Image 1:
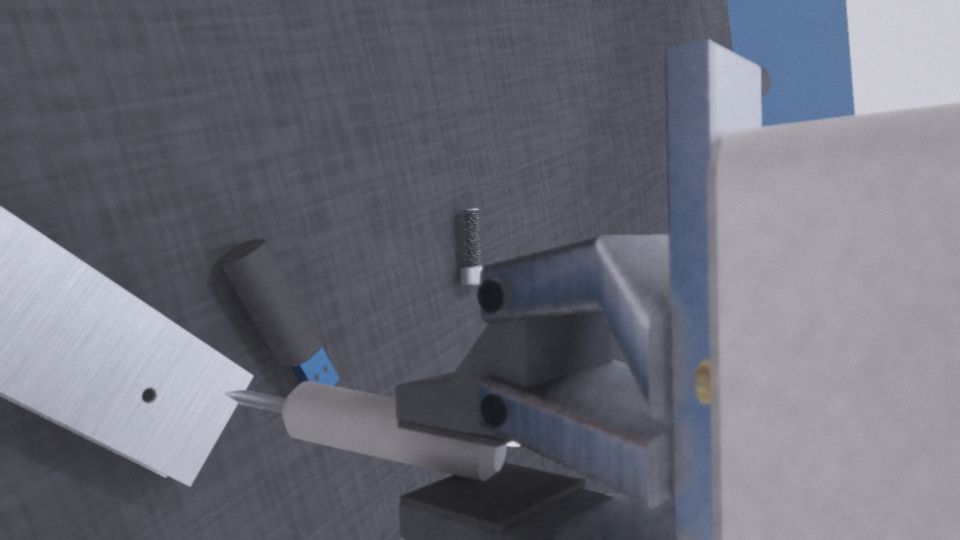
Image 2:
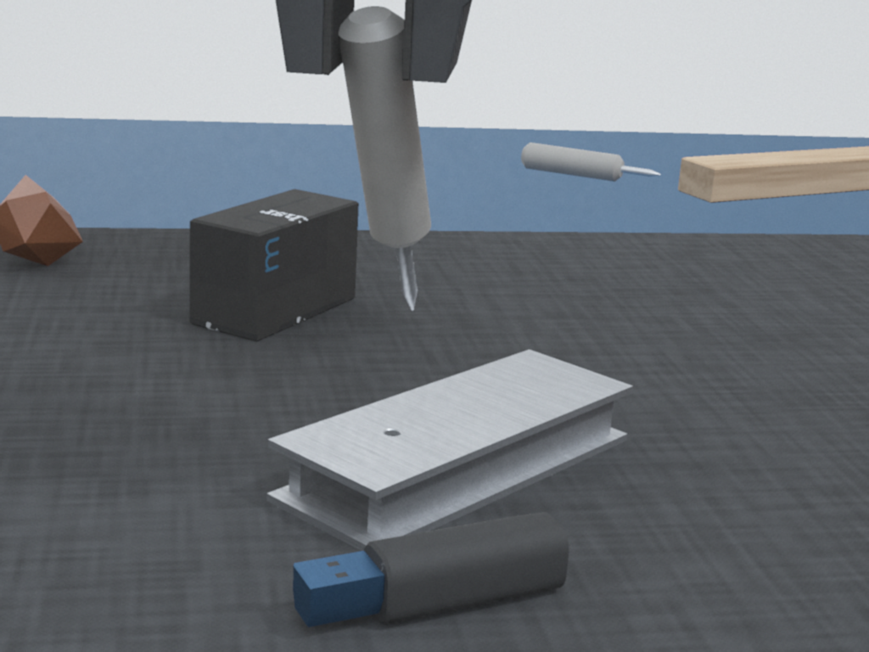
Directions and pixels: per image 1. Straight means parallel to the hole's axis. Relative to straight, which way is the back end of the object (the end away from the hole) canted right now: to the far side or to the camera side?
Far side
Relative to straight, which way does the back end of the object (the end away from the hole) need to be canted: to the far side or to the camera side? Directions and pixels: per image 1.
Camera side
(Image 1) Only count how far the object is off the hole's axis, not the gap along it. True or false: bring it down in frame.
True
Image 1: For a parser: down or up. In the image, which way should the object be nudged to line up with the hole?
down
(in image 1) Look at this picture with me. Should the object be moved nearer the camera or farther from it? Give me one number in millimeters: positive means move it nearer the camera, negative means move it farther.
+1.5 mm
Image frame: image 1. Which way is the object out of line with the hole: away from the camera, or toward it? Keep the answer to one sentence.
It is out of line away from the camera.
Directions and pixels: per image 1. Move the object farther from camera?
No
